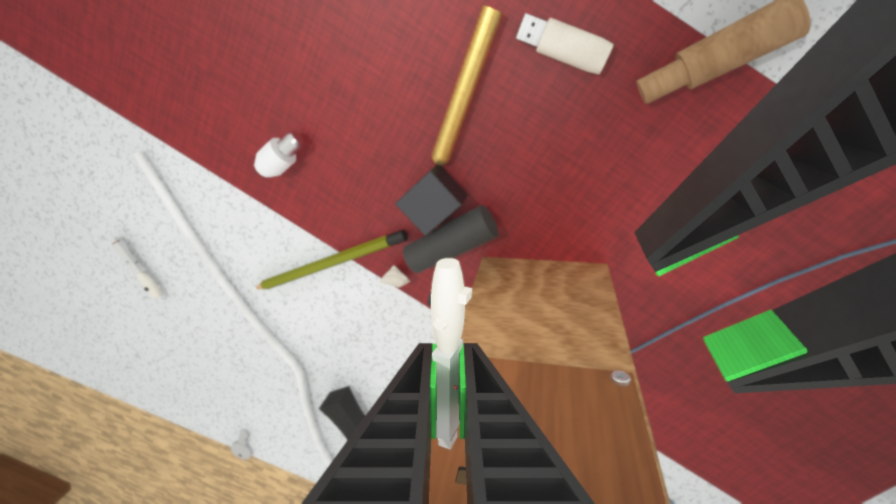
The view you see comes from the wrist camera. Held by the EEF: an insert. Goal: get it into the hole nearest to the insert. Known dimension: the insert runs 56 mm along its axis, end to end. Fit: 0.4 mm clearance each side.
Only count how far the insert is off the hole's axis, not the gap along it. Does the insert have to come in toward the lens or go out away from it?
in

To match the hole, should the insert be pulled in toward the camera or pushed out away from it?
Pulled in

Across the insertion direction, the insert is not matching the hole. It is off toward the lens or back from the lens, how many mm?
Back from the lens, 0.9 mm.

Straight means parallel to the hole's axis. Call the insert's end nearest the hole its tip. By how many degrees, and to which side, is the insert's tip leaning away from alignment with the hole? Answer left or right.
2 degrees, left

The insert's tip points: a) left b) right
a

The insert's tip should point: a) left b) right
b

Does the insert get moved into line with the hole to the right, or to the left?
right

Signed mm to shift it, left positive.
-4.4 mm

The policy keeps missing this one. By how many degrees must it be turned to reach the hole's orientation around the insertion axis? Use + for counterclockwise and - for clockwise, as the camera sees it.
11°

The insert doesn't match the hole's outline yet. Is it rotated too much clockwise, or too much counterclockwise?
It's rotated too much clockwise.

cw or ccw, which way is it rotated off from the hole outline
cw

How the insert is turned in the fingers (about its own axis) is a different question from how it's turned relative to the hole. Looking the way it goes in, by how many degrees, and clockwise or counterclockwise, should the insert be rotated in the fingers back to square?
It should be rotated 24° counterclockwise back to square.

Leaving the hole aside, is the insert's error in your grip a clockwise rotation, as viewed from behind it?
Yes
